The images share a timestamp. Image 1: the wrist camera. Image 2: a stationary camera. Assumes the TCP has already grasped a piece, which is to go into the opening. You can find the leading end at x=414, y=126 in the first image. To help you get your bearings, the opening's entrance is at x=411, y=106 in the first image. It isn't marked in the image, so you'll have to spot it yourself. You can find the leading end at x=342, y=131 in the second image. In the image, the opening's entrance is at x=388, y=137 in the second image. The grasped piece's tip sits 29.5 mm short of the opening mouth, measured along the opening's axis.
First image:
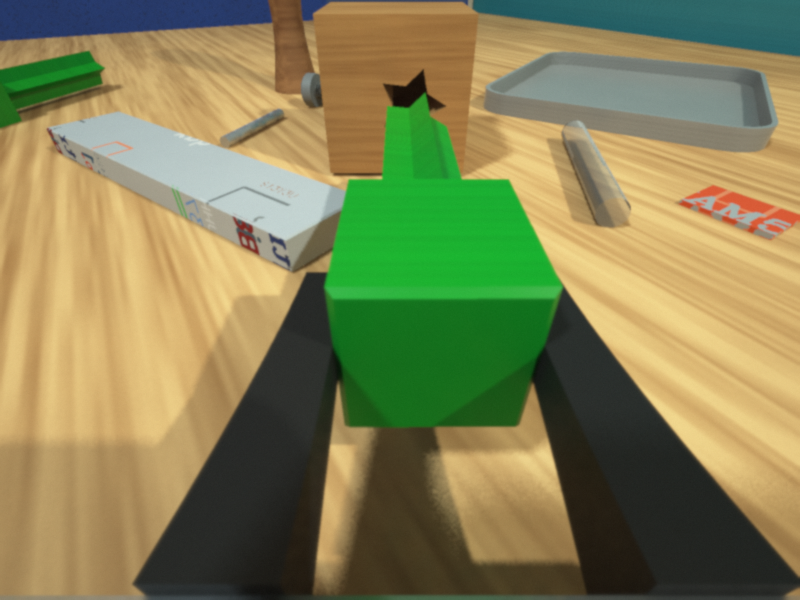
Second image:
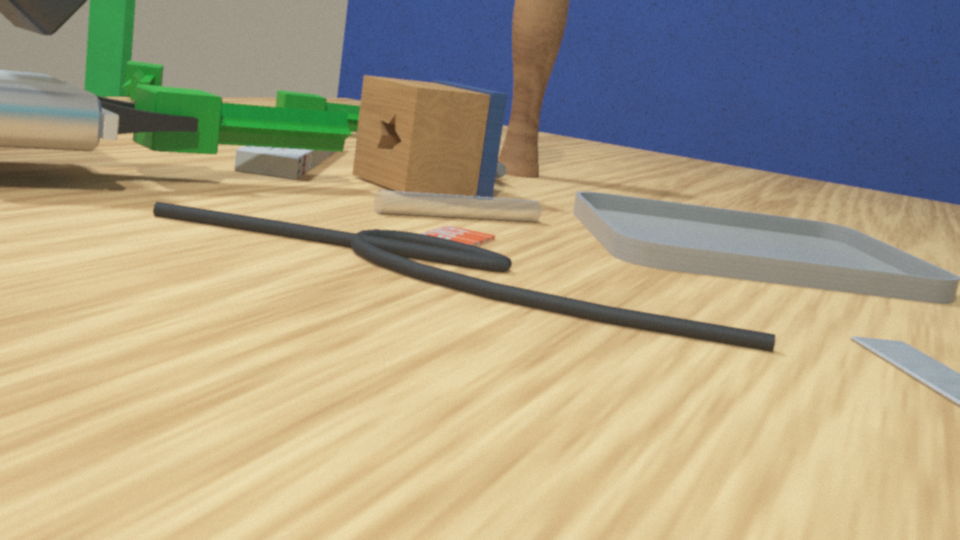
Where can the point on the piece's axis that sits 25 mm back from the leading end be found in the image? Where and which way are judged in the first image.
x=416, y=153

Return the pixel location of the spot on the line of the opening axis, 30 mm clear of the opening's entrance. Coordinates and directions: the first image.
x=413, y=130

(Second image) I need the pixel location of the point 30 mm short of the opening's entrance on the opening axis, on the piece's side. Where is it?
x=340, y=133

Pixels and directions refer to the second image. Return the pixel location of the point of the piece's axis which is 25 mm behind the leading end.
x=299, y=128

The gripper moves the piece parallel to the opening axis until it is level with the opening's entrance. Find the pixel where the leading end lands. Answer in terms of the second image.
x=389, y=134

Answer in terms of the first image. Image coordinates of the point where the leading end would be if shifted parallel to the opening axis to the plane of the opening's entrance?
x=411, y=102

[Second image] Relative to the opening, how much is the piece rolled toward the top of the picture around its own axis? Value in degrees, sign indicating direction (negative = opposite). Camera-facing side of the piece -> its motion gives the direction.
0.0

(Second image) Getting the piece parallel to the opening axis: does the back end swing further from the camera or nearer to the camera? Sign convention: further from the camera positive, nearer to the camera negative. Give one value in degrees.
0.2
